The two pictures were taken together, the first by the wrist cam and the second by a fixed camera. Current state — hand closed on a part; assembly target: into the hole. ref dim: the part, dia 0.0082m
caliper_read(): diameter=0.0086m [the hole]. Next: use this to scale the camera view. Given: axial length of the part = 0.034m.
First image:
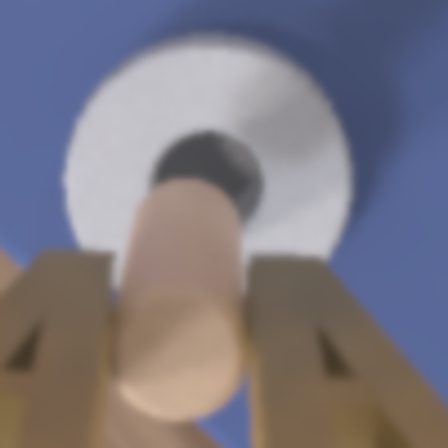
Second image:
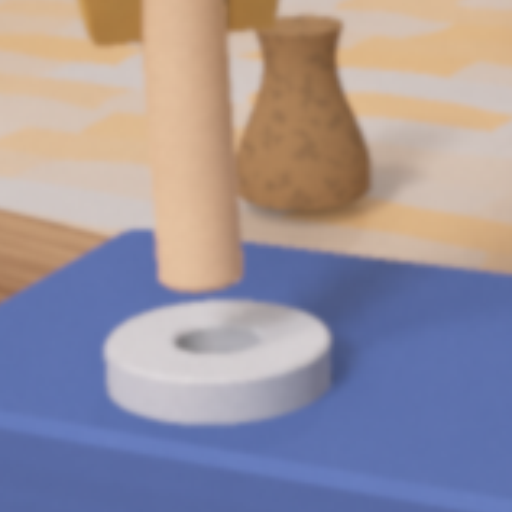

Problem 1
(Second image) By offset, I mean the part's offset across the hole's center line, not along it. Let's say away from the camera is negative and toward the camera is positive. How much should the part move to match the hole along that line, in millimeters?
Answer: -2.2 mm

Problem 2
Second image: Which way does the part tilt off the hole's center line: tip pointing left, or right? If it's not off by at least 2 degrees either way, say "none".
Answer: none

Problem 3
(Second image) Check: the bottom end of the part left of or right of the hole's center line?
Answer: Left

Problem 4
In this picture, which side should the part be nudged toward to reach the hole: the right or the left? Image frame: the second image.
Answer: It should be nudged toward the right.

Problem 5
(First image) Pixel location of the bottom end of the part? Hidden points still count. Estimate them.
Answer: (186, 230)

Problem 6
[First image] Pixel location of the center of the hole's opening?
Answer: (208, 186)

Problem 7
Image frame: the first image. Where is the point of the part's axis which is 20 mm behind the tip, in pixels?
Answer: (182, 295)

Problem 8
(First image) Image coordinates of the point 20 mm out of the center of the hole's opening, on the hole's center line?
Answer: (212, 255)

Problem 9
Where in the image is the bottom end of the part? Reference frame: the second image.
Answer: (202, 281)

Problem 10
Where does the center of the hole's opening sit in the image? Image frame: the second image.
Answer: (217, 337)

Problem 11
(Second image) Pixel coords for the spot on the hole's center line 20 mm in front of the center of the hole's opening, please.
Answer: (208, 144)

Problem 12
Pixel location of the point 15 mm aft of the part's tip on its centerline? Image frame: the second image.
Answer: (191, 131)

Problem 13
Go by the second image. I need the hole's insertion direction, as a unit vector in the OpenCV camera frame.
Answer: [0.06, 0.93, 0.37]

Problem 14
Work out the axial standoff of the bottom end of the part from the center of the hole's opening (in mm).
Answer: 6.8

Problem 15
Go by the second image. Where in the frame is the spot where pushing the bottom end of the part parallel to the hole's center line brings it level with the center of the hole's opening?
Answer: (205, 346)

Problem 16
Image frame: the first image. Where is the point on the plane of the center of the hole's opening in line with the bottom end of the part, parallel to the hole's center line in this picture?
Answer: (186, 208)
